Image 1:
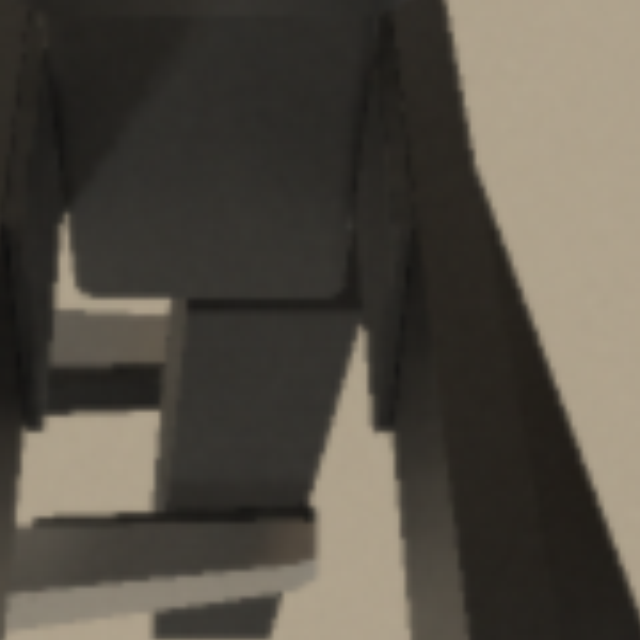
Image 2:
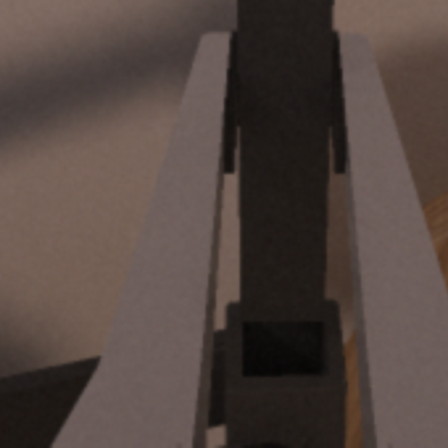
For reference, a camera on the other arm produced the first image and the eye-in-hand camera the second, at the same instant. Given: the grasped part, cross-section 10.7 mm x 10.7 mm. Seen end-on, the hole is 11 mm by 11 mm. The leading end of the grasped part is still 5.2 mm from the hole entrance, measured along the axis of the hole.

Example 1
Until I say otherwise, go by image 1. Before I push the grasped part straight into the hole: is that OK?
Not yet. Tilt the grasped part's tail end 3 degrees right, pivoting on its tip. Turn it 2 degrees counterclockwise, as seen from its tail end. Shift the grasped part 4 mm left. Then slide it straight in.
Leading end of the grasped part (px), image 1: (271, 234)
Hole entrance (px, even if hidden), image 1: (209, 187)
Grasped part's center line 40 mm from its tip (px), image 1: (226, 484)
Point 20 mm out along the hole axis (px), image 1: (208, 342)
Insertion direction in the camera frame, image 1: [0.00, -0.52, -0.85]
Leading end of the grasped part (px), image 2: (282, 288)
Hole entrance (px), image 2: (284, 341)
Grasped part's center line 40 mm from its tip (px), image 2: (285, 35)
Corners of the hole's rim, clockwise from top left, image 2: (241, 310), (323, 308), (329, 374), (242, 377)
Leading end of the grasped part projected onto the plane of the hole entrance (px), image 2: (282, 319)
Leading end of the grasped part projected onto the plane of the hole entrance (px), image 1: (274, 189)
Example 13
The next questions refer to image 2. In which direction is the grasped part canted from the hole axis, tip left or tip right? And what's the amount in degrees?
0 degrees
